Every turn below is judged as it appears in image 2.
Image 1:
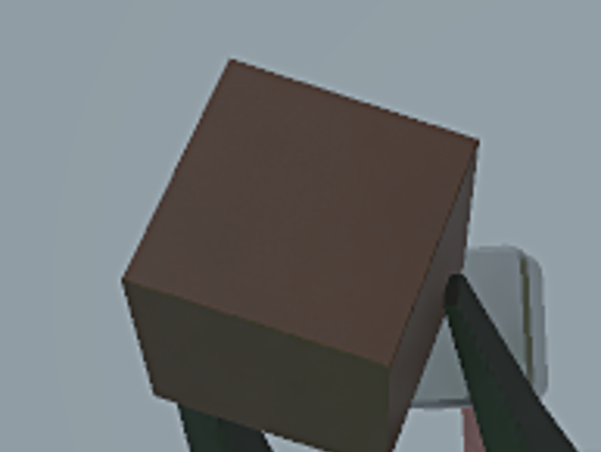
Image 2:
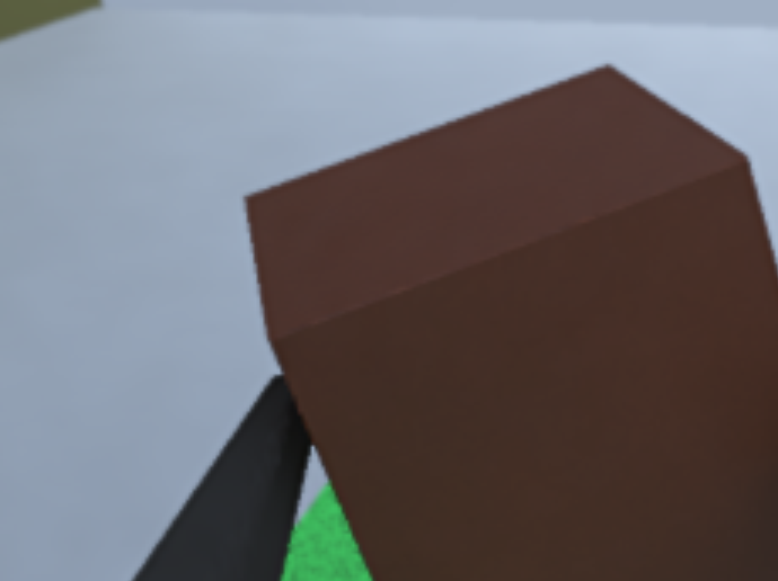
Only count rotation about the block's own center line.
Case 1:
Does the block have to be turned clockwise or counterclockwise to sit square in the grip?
clockwise

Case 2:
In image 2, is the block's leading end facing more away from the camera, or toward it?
away

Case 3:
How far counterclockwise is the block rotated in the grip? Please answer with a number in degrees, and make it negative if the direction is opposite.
18
